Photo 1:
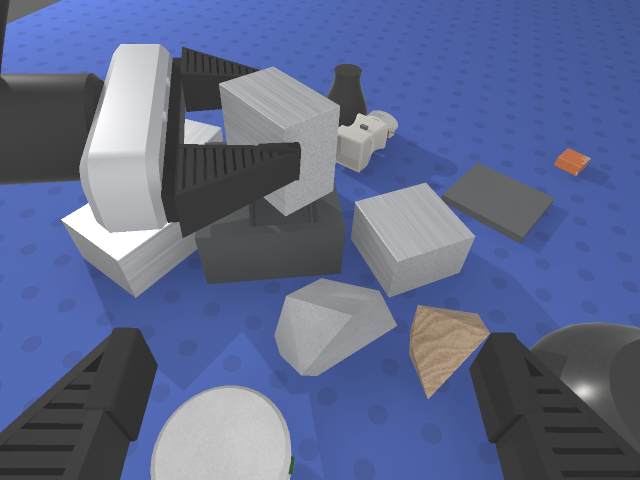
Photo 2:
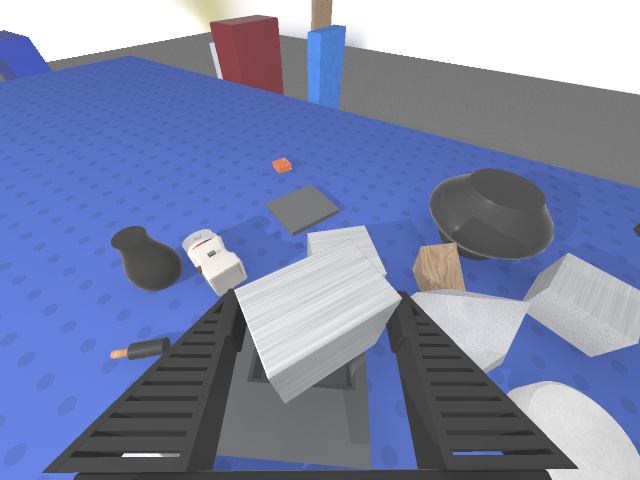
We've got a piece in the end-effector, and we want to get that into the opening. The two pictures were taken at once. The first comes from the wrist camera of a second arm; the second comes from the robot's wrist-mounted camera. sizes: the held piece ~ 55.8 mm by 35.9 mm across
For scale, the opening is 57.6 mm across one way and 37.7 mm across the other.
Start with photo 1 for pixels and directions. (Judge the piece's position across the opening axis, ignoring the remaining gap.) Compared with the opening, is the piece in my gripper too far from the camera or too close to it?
It's too close to the camera.

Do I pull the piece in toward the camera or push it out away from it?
Push it out away from the camera, 6.9 mm.

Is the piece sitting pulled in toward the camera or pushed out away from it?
Pulled in toward the camera, 6.9 mm.

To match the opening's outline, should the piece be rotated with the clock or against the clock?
with

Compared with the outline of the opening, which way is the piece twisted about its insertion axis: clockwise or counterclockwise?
It's twisted counterclockwise.

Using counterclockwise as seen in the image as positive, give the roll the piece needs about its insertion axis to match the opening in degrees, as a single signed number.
-34

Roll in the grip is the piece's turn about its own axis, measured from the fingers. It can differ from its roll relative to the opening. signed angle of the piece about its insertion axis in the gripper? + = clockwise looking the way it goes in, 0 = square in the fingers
-30°
